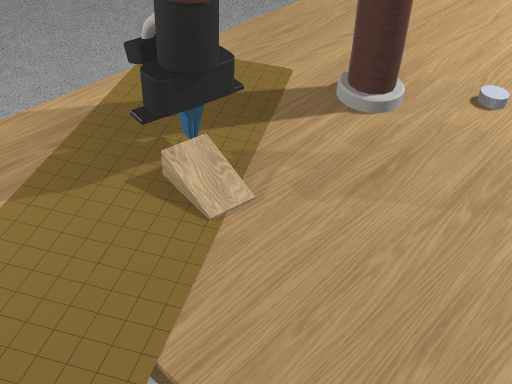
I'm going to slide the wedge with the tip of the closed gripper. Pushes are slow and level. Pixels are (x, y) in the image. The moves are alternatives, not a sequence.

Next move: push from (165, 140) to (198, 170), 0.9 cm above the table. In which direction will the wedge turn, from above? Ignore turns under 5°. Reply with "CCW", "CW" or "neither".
neither

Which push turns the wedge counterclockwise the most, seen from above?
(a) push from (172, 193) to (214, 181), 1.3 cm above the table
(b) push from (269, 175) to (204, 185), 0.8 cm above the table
(a)

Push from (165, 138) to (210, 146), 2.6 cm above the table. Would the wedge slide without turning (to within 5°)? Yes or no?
No

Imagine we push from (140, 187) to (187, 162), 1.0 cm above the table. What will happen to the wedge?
It slides, and turns clockwise by about 30° (seen from above).

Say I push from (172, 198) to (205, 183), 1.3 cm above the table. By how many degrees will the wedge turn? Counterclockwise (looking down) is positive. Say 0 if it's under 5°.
20

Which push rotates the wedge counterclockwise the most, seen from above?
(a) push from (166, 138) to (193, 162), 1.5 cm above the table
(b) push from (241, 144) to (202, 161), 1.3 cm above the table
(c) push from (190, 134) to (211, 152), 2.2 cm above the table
(b)

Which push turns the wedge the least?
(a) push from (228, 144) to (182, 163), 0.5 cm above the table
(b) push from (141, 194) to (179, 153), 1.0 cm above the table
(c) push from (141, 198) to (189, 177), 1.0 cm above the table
(c)

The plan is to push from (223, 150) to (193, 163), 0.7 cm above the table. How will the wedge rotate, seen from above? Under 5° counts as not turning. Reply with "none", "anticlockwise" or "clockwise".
anticlockwise

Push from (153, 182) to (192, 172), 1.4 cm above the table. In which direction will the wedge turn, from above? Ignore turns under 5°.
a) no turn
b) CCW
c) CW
a

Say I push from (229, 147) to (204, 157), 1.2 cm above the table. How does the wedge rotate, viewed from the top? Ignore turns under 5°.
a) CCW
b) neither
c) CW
a

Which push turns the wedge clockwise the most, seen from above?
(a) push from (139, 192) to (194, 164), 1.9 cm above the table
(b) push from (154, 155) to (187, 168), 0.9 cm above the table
(a)
